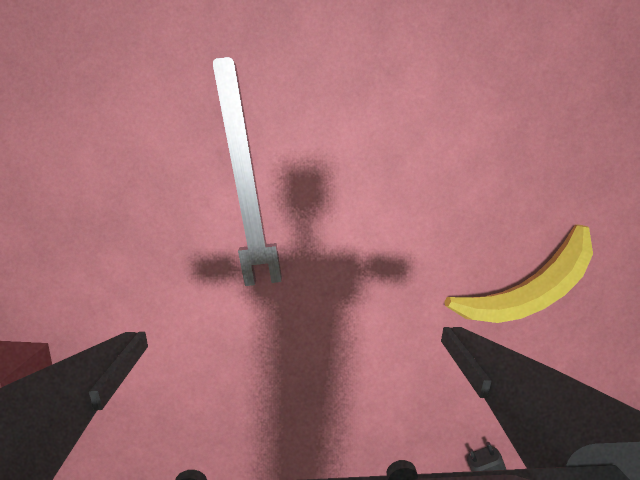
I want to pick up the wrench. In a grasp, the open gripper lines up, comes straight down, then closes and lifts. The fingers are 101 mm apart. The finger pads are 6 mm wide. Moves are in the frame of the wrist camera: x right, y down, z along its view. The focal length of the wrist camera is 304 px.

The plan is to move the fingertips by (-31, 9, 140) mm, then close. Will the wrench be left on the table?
Yes
